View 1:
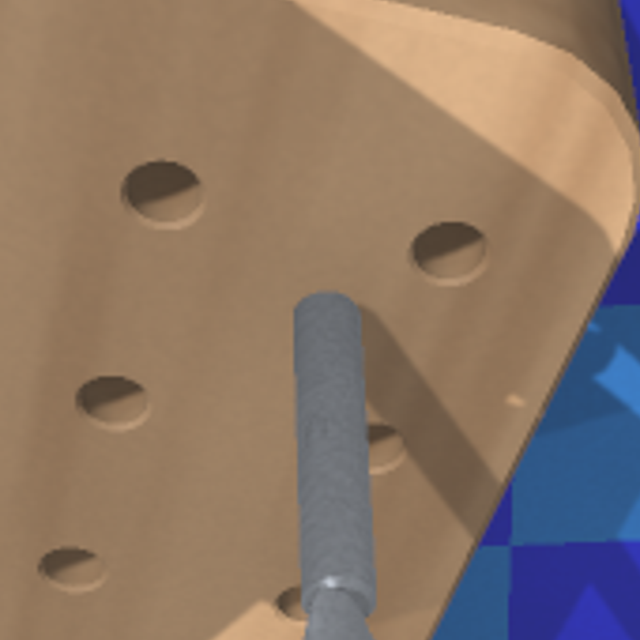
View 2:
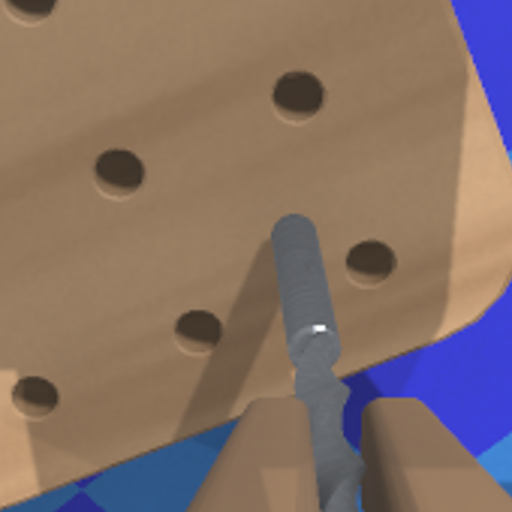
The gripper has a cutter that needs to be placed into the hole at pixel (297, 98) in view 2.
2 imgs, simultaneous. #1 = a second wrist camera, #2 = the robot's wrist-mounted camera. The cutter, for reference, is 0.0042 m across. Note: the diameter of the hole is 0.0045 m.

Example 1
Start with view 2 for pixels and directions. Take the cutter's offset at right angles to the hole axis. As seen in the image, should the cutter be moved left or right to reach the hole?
Right
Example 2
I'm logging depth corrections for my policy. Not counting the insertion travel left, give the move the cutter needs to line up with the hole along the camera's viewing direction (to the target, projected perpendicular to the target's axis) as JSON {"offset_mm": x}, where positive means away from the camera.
{"offset_mm": -12.2}
